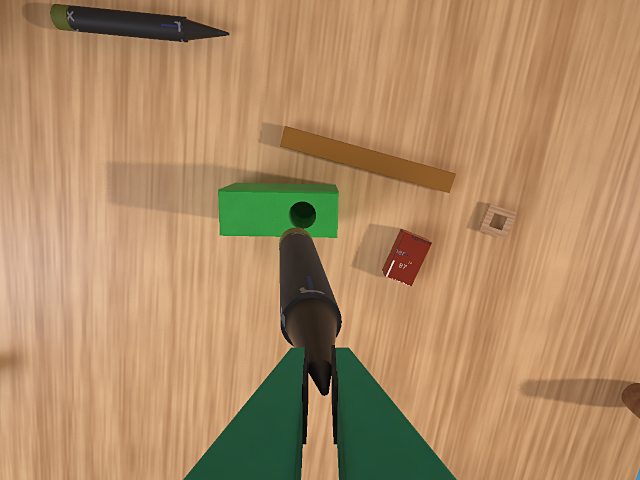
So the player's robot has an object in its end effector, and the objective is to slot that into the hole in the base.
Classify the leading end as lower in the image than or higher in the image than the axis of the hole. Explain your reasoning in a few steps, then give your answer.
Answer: Leading end at (295, 243), hole at (302, 215)
Gap along the axis ≈ 76.0 mm
Pushed straight in, it lands at (302, 217)
Its miss has a component of 2.5 px toward the bottom of the picture
Scale that way ≈ 1.42 px/mm
Offset = 2.5 / 1.42 = 1.8 mm
Final answer: Lower
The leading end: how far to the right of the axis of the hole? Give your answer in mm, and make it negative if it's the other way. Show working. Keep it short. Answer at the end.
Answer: Leading end at (295, 243), hole at (302, 215)
Gap along the axis ≈ 76.0 mm
Pushed straight in, it lands at (302, 217)
Its miss has a component of 0.0 px to the right
Scale that way ≈ 1.44 px/mm
Offset = 0.0 / 1.44 = 0.0 mm
Final answer: 0.0
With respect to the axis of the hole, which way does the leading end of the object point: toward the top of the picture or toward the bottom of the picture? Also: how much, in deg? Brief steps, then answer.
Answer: Leading end at (295, 243)
50 mm back along its center line: (301, 273)
If it were straight, that would be at (288, 273)
The difference has a component of 0.1 px toward the top of the picture
At about 2.48 px/mm, that's 0.1 / 2.48 = 0.0 mm
Its back end leans asin(0.0 / 50) = 0° that way
Final answer: 0°
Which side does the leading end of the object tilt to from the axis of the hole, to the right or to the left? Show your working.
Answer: Leading end at (295, 243)
50 mm back along its center line: (301, 273)
If it were straight, that would be at (288, 273)
The difference has a component of 13.5 px to the right
At about 2.6 px/mm, that's 13.5 / 2.6 = 5.2 mm
Its back end leans asin(5.2 / 50) = 6° that way, so its leading end points to the left
Final answer: Left
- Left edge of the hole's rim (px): (288, 215)
